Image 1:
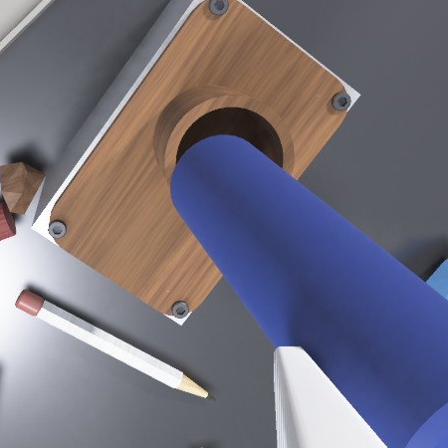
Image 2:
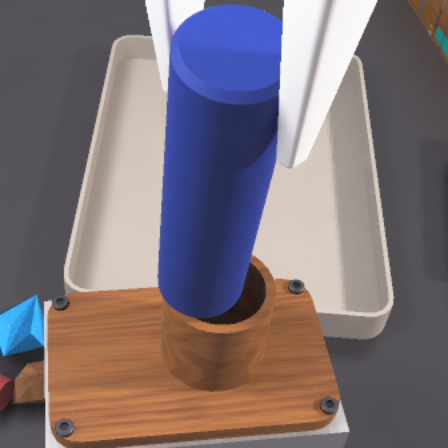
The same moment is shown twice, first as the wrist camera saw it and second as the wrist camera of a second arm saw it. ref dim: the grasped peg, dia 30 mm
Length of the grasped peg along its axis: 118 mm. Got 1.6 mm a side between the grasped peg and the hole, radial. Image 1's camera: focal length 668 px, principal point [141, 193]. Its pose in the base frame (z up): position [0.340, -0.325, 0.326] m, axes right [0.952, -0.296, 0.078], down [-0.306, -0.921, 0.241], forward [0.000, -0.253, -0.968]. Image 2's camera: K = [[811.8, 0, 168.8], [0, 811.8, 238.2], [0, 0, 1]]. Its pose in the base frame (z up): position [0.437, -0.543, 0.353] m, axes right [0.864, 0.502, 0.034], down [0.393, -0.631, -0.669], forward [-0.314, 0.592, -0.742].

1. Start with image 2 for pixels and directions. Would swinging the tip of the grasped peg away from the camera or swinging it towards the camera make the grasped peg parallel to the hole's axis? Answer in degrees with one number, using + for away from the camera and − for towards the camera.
-12
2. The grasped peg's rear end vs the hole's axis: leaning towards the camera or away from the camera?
towards
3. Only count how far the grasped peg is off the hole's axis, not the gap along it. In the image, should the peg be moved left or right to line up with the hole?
Right
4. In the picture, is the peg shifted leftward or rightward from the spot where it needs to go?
It's shifted leftward.
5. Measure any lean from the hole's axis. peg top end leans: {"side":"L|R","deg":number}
{"side":"R","deg":2}
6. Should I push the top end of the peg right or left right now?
Left
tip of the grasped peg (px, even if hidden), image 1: [216, 180]
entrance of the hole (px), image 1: [229, 161]
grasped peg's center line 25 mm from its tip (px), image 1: [247, 213]
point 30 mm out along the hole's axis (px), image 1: [253, 183]
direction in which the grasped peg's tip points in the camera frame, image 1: [-0.24, -0.37, 0.90]
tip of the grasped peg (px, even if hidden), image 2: [200, 281]
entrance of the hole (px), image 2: [219, 286]
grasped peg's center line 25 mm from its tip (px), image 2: [205, 246]
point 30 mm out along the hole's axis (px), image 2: [226, 229]
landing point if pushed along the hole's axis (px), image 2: [199, 286]
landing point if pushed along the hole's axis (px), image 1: [214, 178]
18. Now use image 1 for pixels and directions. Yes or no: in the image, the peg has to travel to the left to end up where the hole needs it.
No
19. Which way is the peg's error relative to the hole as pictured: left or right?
Left
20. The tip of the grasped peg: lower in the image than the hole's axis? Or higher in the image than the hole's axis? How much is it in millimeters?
5.2 mm lower
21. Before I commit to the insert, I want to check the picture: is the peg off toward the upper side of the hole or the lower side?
It's off toward the lower side in the picture.
